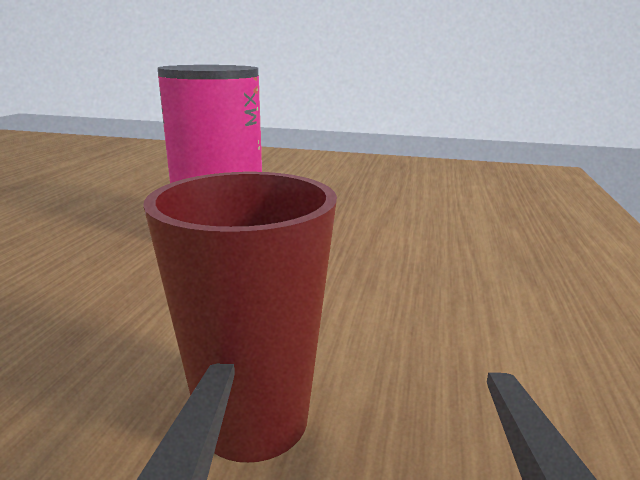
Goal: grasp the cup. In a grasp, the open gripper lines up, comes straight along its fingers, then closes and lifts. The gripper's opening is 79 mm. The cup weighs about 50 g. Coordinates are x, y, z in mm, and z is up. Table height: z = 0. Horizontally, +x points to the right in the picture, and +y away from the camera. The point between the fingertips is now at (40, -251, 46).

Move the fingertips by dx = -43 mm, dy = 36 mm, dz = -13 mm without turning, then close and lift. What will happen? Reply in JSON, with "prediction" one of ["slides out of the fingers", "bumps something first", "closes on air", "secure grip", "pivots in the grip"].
{"prediction": "secure grip"}

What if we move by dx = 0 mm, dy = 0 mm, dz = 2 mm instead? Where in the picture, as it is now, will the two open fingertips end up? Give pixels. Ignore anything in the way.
(233, 363) and (488, 371)

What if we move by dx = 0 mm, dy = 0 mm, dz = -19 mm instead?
(237, 415) and (478, 423)
